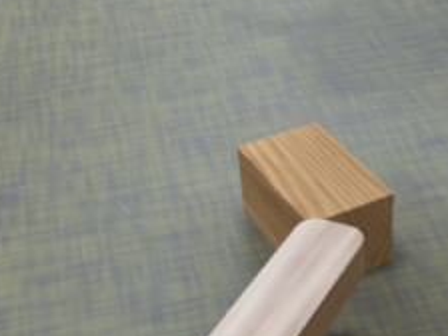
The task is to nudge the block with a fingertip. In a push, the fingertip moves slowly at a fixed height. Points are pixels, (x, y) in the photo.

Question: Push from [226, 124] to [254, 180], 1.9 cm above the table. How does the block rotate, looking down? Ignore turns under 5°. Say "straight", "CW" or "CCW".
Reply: CCW
